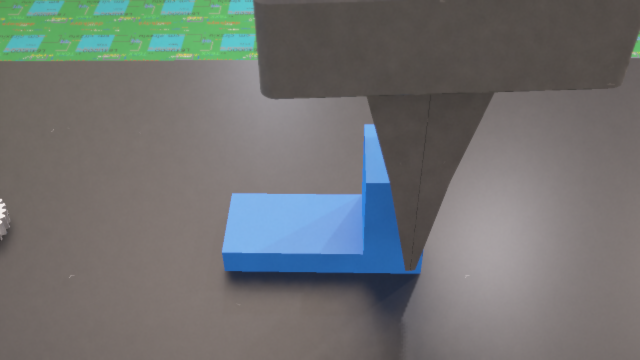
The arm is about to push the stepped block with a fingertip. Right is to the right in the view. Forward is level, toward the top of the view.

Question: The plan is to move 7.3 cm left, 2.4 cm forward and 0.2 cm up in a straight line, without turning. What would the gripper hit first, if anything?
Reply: Nothing
